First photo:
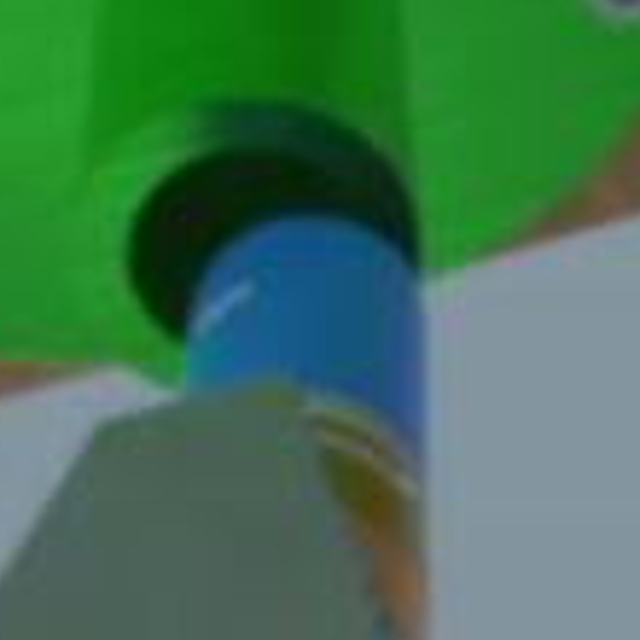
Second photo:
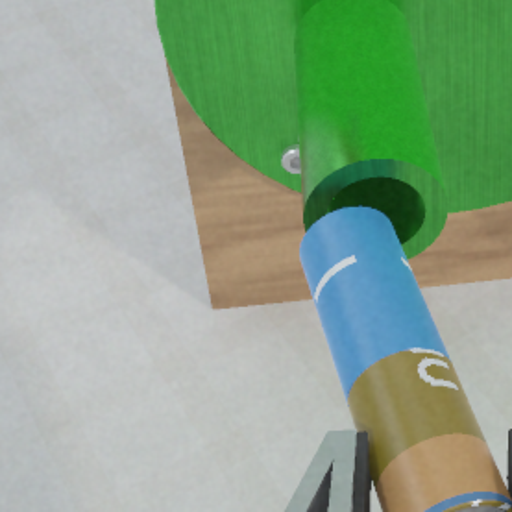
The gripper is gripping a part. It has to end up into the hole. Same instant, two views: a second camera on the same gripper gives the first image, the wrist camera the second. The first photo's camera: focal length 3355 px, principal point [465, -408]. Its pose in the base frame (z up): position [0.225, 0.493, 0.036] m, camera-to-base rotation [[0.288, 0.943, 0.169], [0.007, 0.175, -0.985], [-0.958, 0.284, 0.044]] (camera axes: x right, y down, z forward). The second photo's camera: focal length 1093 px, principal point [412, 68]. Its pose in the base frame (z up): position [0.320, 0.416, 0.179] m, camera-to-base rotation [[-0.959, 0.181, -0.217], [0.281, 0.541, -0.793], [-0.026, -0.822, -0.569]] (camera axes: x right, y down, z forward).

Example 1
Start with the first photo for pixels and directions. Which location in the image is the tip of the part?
[310, 327]
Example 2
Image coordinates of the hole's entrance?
[245, 254]
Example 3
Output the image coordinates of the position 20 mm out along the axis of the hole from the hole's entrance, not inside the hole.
[243, 441]
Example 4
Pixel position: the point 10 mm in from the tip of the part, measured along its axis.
[304, 391]
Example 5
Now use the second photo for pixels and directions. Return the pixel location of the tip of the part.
[346, 242]
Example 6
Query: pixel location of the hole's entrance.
[376, 215]
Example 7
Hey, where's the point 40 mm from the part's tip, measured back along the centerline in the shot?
[432, 469]
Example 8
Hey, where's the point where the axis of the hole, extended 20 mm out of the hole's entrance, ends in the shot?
[389, 316]
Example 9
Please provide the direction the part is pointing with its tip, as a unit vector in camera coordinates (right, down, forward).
[-0.30, -0.55, 0.78]
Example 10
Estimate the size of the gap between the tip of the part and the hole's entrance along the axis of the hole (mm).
2.3 mm
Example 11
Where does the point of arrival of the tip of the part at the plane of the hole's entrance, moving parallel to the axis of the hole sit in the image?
[345, 231]
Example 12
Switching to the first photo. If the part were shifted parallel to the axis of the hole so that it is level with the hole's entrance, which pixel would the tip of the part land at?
[309, 307]
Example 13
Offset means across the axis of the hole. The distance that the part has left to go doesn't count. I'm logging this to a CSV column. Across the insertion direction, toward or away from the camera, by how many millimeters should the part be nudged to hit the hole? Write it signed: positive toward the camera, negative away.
3.7
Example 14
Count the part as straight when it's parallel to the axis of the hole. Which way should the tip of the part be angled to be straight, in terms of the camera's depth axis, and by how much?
Toward the camera, 11°
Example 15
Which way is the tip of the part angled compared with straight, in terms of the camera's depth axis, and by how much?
Away from the camera, 11°
